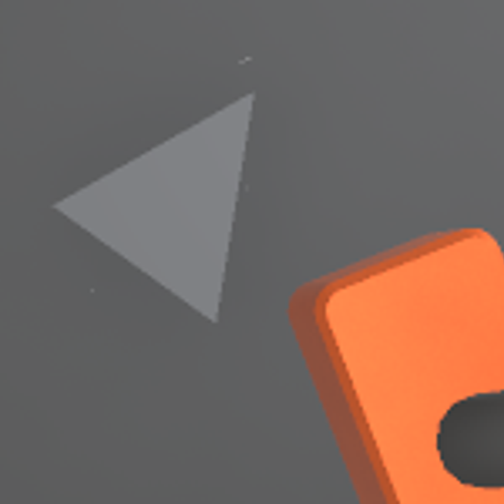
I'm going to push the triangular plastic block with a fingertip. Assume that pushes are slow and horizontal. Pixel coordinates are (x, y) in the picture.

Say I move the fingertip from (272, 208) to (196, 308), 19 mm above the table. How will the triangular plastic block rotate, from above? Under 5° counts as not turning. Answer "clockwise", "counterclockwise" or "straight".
clockwise
